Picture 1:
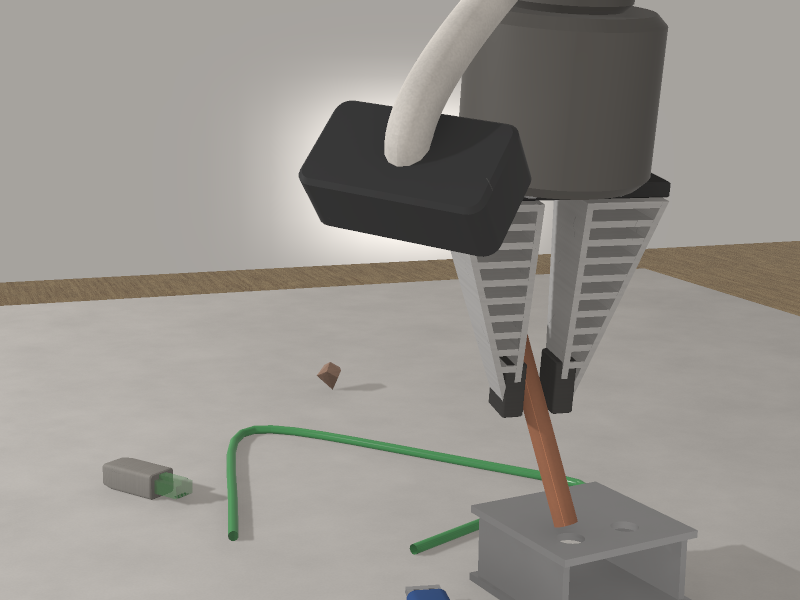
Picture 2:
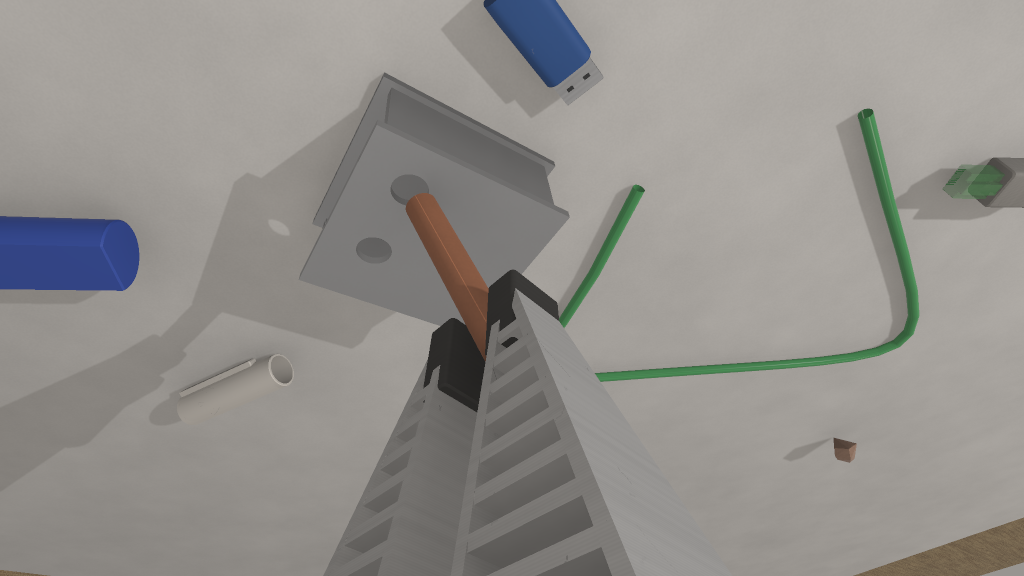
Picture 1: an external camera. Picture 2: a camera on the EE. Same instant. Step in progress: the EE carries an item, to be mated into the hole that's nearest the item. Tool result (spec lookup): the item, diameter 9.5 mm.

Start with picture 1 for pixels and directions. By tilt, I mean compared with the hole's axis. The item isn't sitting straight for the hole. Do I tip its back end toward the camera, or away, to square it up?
Toward
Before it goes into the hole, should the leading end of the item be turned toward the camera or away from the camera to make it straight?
away
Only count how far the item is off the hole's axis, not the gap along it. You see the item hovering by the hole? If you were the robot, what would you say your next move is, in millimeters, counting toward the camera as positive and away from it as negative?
+3.6 mm
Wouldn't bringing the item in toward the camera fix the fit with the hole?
Yes
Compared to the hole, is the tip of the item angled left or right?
Right.
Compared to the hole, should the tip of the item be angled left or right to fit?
Left.
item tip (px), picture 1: (566, 524)
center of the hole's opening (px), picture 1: (570, 538)
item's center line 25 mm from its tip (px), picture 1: (549, 462)
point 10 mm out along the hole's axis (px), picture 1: (571, 514)
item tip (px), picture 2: (421, 206)
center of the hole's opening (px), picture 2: (409, 190)
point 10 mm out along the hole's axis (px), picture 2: (408, 210)
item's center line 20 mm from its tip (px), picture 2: (445, 249)
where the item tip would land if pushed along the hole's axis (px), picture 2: (421, 197)
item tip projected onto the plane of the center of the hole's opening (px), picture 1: (565, 534)
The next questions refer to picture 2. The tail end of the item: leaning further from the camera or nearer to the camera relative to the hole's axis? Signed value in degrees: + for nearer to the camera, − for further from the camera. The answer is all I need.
-1
